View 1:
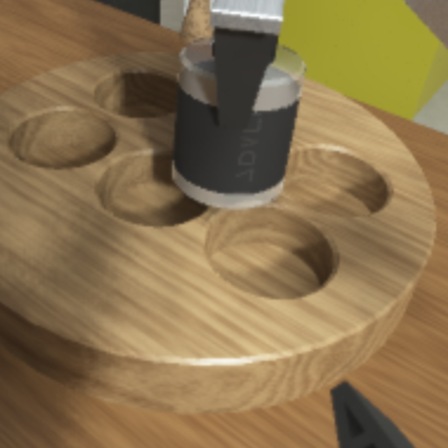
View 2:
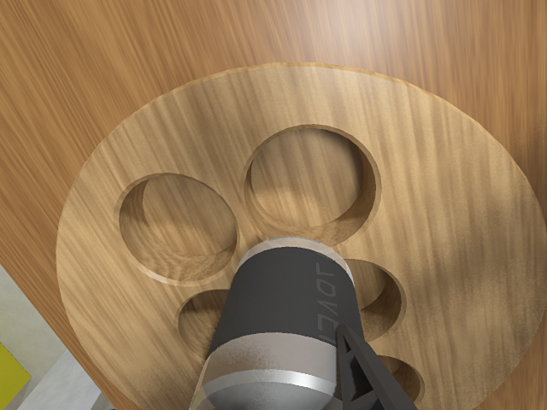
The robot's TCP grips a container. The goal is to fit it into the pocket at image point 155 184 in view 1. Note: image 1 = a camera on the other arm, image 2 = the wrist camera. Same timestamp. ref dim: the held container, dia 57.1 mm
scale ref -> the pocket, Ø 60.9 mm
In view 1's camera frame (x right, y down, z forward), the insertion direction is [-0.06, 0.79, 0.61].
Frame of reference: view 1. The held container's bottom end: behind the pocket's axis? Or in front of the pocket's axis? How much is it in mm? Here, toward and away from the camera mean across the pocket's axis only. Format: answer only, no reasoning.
0.3 mm in front

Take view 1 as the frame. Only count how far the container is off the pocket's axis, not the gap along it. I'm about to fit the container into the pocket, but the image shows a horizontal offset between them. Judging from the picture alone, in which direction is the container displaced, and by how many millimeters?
Right, 36.3 mm.

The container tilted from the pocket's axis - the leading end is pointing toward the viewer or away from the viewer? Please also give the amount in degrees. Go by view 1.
4 deg toward

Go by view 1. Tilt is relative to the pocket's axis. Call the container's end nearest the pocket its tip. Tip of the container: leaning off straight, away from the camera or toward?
Toward
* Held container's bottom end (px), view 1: (226, 178)
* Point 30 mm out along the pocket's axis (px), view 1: (158, 137)
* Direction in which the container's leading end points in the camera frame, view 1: [-0.06, 0.84, 0.55]
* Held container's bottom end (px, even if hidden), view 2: (293, 283)
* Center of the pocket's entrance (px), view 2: (344, 309)
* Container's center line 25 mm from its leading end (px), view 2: (290, 324)
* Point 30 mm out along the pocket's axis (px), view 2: (354, 357)
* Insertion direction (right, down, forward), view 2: [0.07, -0.40, 0.91]
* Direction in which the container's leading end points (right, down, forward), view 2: [0.12, -0.45, 0.88]
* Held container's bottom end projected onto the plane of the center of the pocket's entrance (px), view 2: (293, 272)
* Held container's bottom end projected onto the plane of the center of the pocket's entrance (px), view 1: (224, 191)
